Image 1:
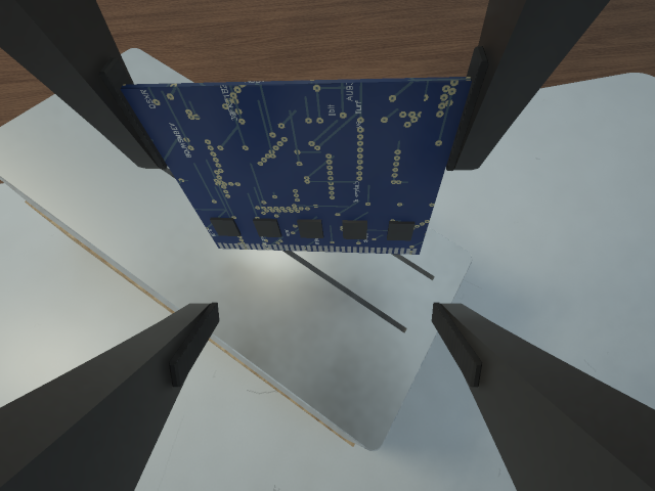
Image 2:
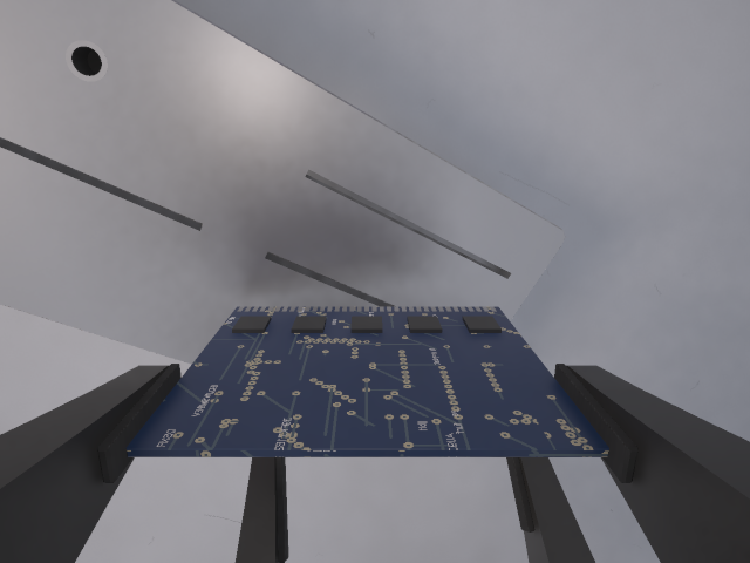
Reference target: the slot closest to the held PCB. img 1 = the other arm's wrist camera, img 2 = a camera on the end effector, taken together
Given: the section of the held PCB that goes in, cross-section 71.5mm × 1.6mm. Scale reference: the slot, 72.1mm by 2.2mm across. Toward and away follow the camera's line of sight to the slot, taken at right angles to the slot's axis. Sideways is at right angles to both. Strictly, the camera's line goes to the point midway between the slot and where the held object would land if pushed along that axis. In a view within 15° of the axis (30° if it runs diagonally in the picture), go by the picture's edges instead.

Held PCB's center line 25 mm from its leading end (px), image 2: (367, 347)
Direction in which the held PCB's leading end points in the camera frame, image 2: [0.00, -0.29, 0.96]
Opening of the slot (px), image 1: (325, 276)
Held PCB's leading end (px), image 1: (316, 250)
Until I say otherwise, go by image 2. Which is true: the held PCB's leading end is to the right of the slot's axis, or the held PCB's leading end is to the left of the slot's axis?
Left
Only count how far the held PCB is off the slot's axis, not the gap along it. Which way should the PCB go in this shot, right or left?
It should go right.
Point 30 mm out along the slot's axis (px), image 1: (338, 243)
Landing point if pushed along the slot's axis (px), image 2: (358, 289)
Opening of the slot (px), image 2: (376, 301)
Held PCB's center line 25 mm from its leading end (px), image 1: (308, 204)
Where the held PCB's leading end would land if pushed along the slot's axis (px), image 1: (312, 264)
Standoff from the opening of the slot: 13.4 mm
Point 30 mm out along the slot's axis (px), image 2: (403, 353)
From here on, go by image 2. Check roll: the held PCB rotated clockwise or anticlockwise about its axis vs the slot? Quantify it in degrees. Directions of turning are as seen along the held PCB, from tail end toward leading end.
29° anticlockwise
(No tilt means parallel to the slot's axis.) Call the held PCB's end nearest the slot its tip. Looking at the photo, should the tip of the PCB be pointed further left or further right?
It should be pointed further left.
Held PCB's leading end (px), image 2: (367, 309)
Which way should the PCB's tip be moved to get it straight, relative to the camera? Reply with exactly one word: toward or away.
toward
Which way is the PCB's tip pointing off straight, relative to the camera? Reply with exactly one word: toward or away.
away
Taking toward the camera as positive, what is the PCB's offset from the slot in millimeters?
6.5 mm
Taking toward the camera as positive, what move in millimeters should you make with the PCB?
-6.5 mm
